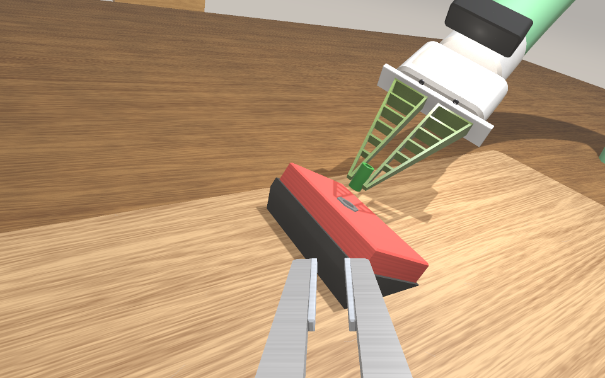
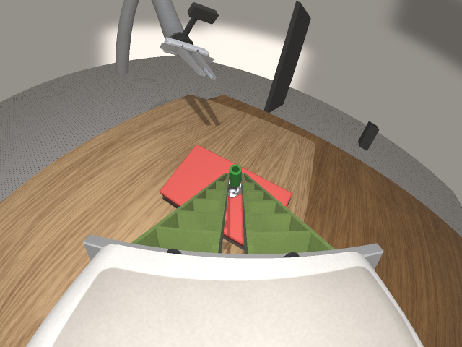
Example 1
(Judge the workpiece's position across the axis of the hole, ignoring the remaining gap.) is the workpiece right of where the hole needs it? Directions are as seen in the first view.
no
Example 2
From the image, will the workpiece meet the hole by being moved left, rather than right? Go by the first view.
No
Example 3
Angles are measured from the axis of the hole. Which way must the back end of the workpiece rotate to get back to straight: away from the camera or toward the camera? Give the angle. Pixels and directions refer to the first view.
Away from the camera, 5.9°
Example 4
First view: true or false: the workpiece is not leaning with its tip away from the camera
false
